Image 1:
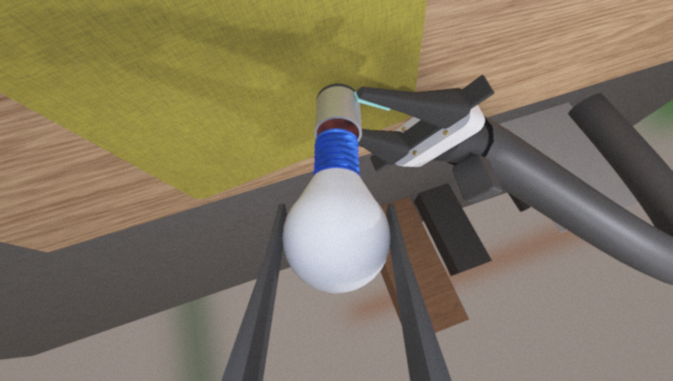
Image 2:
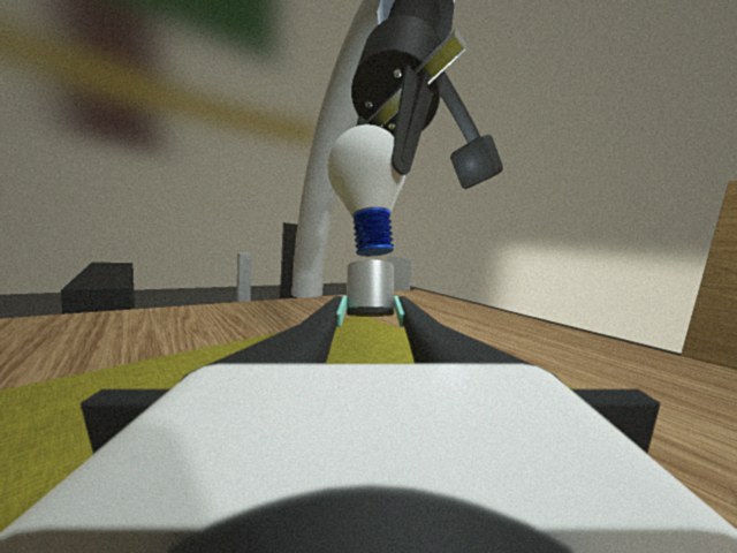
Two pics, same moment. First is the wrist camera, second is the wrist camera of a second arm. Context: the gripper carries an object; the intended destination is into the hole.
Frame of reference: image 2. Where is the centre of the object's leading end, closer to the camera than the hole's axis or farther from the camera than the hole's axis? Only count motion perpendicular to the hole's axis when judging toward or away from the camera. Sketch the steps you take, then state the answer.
Image 2: leading end at [375, 252], hole at [370, 266]
Image 1: leading end at [336, 141], hole at [338, 134]
Let g be the gap along the axis, d the offset away from image 2's camera, and s the offset to the right in image 2
s ≈ 3.1 mm
In image 2 it looks 8.9 mm out along the axis: 0.97 g - 0.25 d = 8.9
In image 1 it looks -1.0 mm across the axis (right is positive): -0.78 d + 0.63 s = -1.0
Solving: g = 10.2 mm, d = 3.8 mm
So: farther
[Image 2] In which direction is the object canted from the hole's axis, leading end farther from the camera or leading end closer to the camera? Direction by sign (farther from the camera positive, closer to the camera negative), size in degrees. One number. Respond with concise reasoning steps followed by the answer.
Leading end at [375, 252]
50 mm back along its center line: [367, 180]
If it were straight, that would be at [374, 182]
The difference has a component of 3.1 px closer to the camera
At about 0.81 px/mm, that's 3.1 / 0.81 = 3.8 mm
Its tail end leans asin(3.8 / 50) = 4° that way, so its leading end points farther from the camera
So: 4
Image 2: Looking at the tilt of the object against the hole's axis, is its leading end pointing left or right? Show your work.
Leading end at [375, 252]
50 mm back along its center line: [367, 180]
If it were straight, that would be at [374, 182]
The difference has a component of 6.9 px left
At about 1.46 px/mm, that's 6.9 / 1.46 = 4.7 mm
Its tail end leans asin(4.7 / 50) = 5° that way, so its leading end points right
So: right
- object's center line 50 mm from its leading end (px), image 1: [336, 222]
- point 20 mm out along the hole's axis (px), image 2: [370, 236]
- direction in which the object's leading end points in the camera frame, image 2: [0.10, 0.99, -0.12]
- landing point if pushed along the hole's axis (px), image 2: [375, 267]
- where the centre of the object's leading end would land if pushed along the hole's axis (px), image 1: [336, 128]
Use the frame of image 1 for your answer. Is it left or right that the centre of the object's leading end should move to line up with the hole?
right
